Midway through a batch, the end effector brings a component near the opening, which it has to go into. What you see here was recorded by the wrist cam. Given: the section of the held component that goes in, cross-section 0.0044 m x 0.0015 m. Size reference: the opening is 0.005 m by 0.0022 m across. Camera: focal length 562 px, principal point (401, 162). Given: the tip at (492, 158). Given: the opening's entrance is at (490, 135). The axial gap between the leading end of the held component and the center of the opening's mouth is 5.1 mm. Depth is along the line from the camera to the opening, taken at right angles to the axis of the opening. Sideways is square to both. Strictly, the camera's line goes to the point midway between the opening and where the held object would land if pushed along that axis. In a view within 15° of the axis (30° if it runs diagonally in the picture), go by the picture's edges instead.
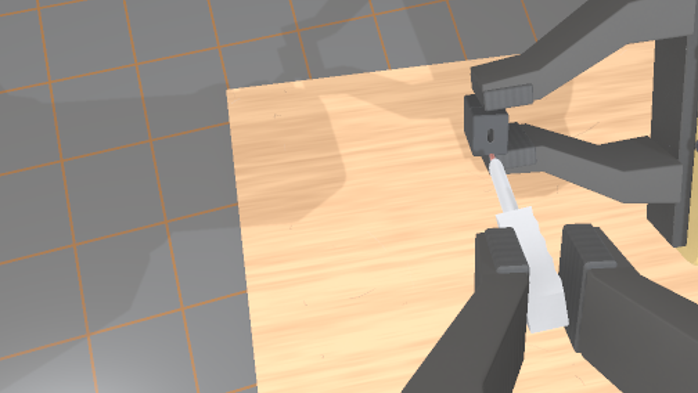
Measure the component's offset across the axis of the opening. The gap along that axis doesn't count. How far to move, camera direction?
5.6 mm toward the camera.
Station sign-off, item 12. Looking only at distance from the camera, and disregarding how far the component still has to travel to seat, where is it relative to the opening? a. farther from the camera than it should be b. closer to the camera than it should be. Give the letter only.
a
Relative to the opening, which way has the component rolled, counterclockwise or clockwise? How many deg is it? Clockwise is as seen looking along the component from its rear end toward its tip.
Can't tell exactly from this view: probably between 3.0° counterclockwise and 32.0° counterclockwise. I'd look again from closer, or from another side.
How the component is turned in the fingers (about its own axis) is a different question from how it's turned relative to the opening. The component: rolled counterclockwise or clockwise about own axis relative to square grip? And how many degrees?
Hard to tell from this view: somewhere between 3.0° counterclockwise and 31.0° counterclockwise. I'd look again from closer, or from another side.
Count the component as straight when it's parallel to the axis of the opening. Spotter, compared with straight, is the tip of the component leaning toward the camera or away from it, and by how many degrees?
Toward the camera, 8.5°
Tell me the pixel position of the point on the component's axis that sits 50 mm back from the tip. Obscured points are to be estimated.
(528, 260)
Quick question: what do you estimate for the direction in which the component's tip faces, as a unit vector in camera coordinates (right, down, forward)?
[-0.06, -0.55, 0.83]
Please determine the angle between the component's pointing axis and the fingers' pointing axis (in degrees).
8.8°
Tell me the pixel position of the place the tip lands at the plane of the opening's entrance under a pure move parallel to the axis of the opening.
(489, 152)
